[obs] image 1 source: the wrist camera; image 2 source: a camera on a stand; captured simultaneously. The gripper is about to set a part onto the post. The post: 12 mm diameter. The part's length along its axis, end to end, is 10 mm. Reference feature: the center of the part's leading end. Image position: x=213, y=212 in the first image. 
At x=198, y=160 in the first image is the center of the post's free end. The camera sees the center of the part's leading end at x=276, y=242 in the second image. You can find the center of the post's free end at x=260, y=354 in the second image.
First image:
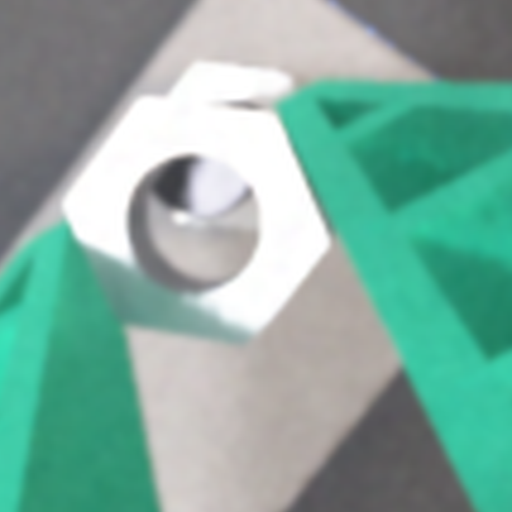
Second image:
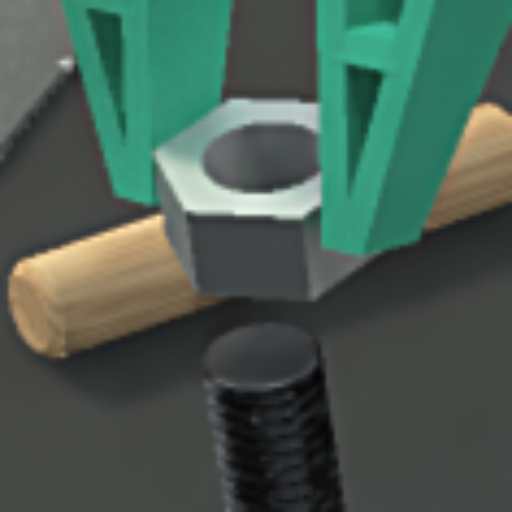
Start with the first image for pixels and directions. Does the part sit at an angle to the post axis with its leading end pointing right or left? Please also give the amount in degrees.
right, 3.3 degrees

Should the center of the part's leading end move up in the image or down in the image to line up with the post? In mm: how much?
up, 4 mm

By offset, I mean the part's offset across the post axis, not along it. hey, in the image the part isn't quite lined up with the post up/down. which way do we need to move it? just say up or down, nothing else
up
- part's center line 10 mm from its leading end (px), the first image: x=193, y=222
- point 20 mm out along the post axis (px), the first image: x=169, y=171
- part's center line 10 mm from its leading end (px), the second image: x=265, y=159
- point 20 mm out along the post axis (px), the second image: x=233, y=183
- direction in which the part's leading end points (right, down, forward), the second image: [0.20, 0.84, 0.50]
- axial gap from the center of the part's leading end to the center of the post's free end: 10 mm
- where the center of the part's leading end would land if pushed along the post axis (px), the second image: x=289, y=328
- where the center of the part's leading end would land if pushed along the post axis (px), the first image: x=224, y=204

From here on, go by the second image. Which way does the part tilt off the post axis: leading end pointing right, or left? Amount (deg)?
left, 1.0 degrees

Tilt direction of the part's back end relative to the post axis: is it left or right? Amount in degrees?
right, 1.0 degrees
